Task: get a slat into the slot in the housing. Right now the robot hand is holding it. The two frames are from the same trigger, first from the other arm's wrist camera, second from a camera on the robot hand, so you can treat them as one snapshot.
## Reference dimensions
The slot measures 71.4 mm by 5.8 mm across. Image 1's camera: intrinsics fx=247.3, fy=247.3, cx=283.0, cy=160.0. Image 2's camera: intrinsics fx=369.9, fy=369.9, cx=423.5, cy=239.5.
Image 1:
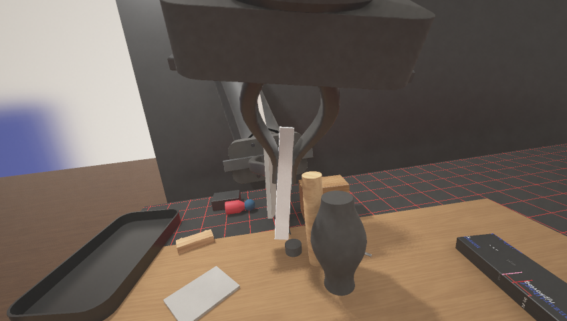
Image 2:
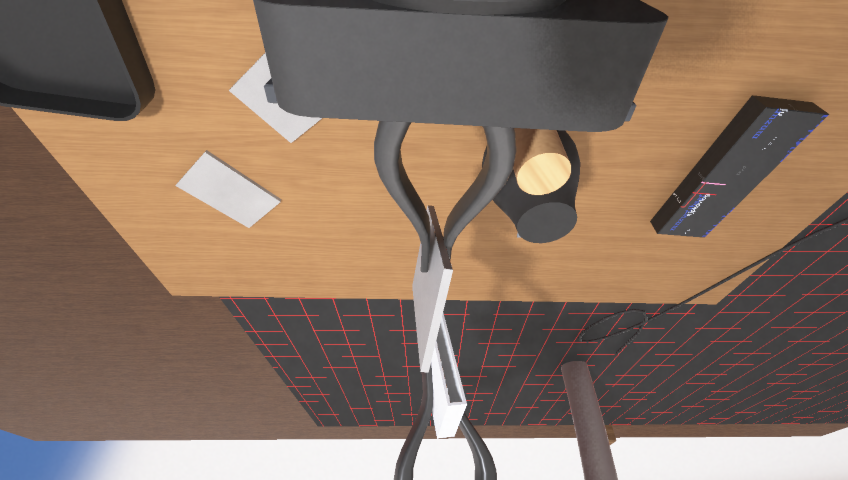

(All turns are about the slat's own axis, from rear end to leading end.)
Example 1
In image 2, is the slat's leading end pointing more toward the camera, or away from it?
Away
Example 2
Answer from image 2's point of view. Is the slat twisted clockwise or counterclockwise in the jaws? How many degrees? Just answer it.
6 deg counterclockwise
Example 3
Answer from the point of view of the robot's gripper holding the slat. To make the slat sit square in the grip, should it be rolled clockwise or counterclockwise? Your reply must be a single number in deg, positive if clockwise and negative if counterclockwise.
6
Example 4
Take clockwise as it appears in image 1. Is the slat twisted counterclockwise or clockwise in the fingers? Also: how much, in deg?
6 deg clockwise
